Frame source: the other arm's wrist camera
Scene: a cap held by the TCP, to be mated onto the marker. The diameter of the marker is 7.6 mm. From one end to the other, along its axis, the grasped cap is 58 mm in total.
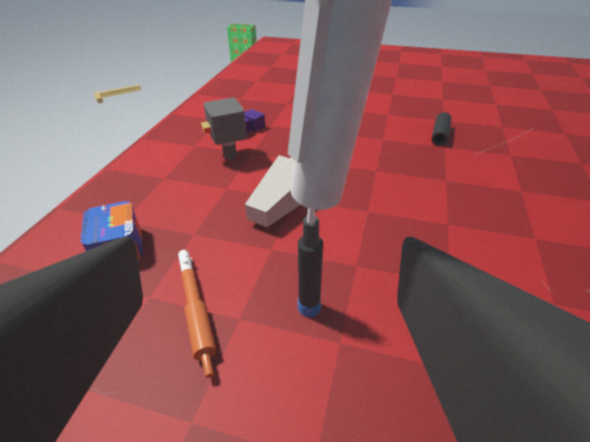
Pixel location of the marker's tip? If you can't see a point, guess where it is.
(311, 205)
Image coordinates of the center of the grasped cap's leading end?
(316, 193)
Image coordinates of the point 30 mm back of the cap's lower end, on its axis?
(341, 60)
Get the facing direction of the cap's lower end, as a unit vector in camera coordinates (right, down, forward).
[-0.11, 0.71, 0.69]
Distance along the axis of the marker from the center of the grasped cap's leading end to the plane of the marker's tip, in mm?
44.8 mm
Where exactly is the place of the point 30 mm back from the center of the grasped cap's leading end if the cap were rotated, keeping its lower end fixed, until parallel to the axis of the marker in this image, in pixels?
(320, 55)
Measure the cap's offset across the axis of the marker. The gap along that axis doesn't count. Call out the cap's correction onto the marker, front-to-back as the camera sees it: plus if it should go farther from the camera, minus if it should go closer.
+52.7 mm
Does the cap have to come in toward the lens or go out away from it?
out
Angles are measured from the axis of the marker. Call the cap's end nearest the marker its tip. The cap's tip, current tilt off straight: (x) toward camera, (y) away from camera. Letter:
y
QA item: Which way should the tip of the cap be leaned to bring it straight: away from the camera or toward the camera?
The tip should be leaned 3.2° toward the camera.
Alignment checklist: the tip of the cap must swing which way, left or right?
right
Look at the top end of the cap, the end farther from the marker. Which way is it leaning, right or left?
Right
